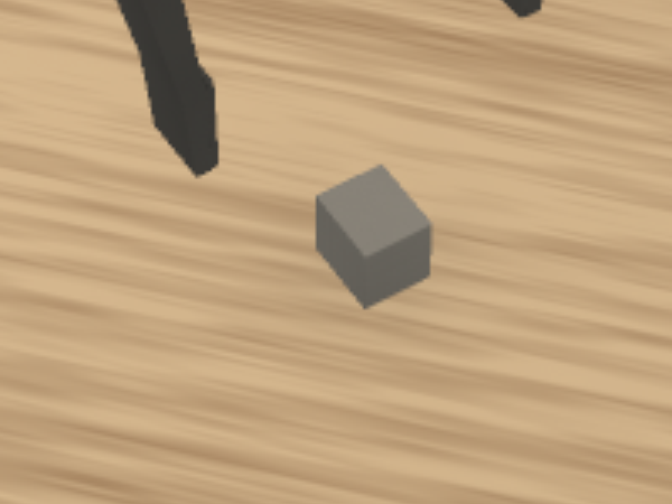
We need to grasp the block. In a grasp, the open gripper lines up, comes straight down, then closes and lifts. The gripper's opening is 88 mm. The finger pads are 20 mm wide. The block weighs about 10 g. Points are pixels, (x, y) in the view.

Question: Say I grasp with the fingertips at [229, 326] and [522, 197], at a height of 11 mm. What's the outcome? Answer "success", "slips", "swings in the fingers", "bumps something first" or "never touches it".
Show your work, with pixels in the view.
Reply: Way in: clear.
The fingers overlap it by 11 mm from their tips.
Width at the pads: 20 mm
Once gripped, the pads press on it head-on.
Weight: about 10 g
Center of mass: [373, 236], 7 mm horizontally from the middle of where it's gripped
The pads can hold that.
Answer: success
